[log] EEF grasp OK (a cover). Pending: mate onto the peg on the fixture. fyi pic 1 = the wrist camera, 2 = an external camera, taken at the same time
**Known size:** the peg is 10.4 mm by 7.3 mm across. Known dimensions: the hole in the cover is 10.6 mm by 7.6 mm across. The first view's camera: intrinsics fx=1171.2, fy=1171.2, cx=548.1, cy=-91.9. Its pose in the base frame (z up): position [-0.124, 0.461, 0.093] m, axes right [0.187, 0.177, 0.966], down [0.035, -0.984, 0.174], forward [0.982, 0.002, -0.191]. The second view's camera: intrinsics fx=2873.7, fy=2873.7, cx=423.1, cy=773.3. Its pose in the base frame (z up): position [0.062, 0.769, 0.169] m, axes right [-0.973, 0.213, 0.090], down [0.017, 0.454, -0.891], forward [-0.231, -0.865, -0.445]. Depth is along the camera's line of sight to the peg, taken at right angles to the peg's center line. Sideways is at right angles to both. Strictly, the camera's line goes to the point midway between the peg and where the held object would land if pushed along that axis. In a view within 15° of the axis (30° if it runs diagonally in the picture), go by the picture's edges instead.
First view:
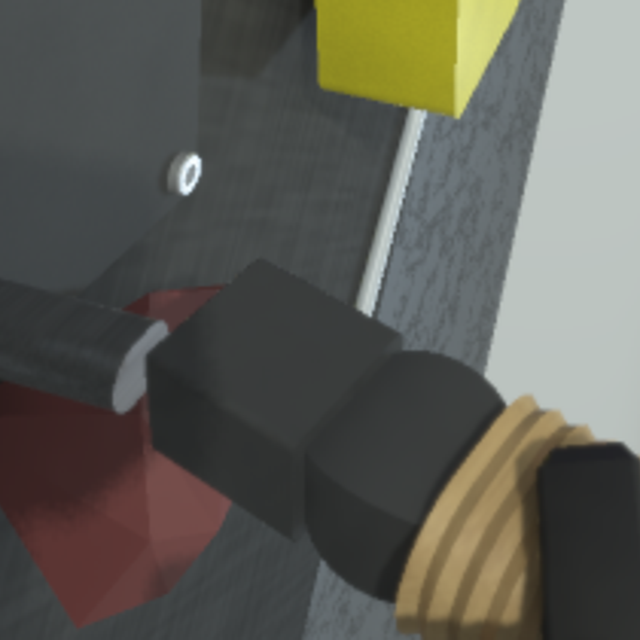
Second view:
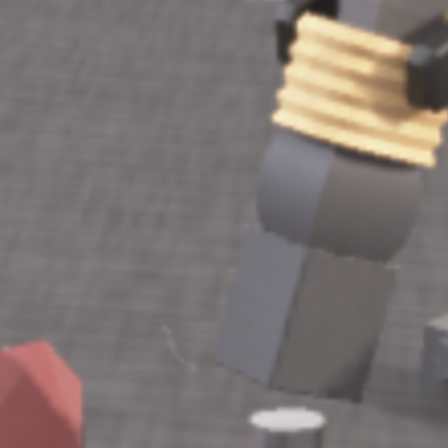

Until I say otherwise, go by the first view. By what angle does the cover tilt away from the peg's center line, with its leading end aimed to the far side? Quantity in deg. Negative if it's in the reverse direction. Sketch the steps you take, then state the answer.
If it were straight, the cover would be seen about 68° from end-on
It's seen about 60° from end-on
Its back end leans 68 - 60 = 8° to the near side, so its leading end points to the far side
Answer: 8
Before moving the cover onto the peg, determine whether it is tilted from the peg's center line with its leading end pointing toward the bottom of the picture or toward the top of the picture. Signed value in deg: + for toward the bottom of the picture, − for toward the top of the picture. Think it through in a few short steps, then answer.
Leading end at [207, 349]
30 mm back along its center line: [446, 493]
If it were straight, that would be at [483, 423]
The difference has a component of 76.2 px toward the bottom of the picture
At about 11.5 px/mm, that's 76.2 / 11.5 = 6.6 mm
Its back end leans asin(6.6 / 30) = 13° that way, so its leading end points toward the top of the picture
Answer: -13
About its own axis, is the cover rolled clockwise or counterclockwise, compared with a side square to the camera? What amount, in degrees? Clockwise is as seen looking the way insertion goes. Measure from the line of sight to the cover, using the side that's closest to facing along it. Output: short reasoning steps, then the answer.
Across its leading end, its midline runs from [145, 404] to [263, 299]
Square to the camera, that would run from [158, 426] to [254, 276]
So it's rolled about 33° clockwise
Answer: Clockwise, 33 degrees
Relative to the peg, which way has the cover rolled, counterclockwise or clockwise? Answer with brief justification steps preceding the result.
Across its leading end, its midline runs from [145, 404] to [263, 299]
Matched to the peg, that would run from [145, 393] to [262, 310]
So it's rolled about 10° counterclockwise
Answer: Counterclockwise
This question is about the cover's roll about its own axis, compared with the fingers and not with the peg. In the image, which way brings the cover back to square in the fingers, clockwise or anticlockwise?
anticlockwise
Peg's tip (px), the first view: [141, 366]
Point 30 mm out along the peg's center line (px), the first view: [414, 441]
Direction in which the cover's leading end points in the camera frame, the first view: [-0.86, -0.29, 0.41]
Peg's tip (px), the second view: [287, 419]
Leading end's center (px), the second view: [286, 382]
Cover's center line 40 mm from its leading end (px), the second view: [369, 86]
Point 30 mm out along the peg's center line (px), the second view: [303, 202]
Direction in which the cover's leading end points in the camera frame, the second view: [-0.28, 0.92, 0.26]
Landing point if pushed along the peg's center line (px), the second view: [282, 426]
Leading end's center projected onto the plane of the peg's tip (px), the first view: [152, 334]
